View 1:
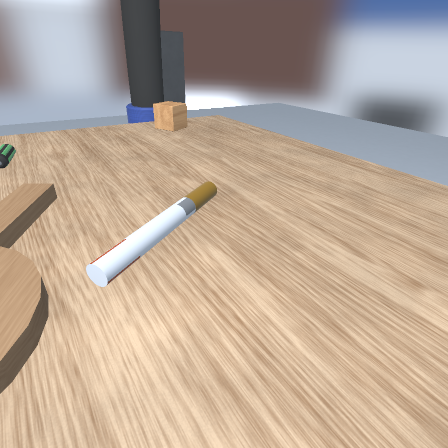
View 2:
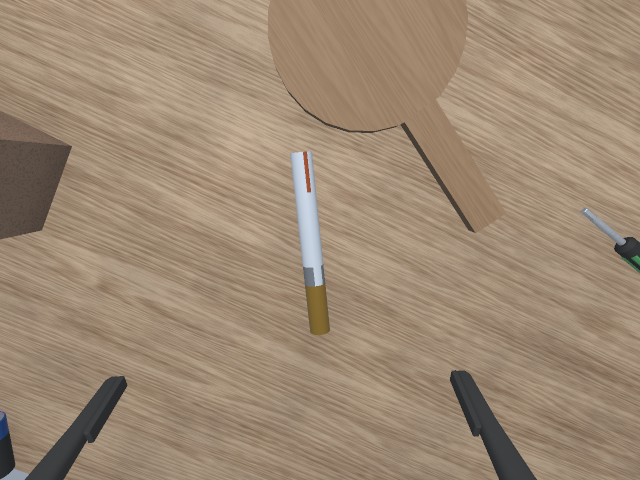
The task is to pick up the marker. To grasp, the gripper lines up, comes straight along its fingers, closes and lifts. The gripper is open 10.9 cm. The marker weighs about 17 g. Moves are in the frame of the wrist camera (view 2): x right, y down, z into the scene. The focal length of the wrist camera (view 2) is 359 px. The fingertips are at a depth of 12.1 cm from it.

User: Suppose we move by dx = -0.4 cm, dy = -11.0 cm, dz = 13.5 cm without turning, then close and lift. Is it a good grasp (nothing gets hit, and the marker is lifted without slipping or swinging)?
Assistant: No

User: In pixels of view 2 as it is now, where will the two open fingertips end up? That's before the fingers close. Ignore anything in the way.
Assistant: [222, 152] and [375, 149]

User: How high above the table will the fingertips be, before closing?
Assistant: 1.5 cm
